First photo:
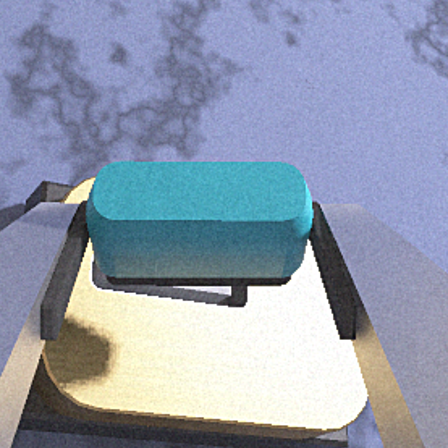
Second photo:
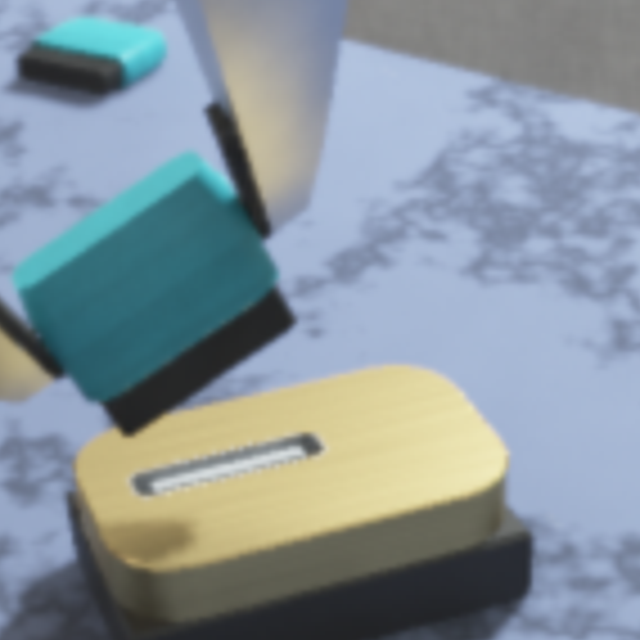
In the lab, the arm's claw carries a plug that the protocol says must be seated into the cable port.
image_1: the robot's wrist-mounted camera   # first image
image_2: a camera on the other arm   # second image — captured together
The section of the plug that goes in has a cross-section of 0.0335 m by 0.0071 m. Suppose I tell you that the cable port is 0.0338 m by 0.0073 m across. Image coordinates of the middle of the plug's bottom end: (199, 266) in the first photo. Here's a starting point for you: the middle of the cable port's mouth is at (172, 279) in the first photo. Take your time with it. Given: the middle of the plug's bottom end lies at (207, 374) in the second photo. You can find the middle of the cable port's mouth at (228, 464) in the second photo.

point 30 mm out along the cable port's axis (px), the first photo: (238, 236)
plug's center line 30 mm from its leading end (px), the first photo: (199, 192)
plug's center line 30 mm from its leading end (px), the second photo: (108, 222)
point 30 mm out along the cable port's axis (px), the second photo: (213, 305)
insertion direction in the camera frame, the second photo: [0.04, 0.73, 0.68]
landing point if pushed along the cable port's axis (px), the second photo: (217, 477)
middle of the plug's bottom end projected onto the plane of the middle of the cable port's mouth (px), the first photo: (158, 293)
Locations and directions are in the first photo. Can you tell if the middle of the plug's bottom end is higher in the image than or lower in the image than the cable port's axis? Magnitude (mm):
lower, 2.9 mm
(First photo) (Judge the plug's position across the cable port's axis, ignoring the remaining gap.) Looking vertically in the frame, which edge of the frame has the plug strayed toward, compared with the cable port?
The bottom edge
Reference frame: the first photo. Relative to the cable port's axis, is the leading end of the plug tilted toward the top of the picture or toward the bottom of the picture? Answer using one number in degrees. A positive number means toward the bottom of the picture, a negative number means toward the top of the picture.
6
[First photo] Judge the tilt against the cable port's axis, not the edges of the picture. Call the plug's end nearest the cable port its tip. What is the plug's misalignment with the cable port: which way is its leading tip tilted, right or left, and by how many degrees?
Right, 24 degrees
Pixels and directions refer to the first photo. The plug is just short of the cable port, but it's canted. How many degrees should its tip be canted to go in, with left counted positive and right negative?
+24°
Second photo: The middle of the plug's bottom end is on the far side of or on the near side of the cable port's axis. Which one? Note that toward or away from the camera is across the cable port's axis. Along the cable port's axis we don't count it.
near side
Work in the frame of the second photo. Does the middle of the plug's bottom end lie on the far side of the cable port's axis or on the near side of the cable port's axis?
near side
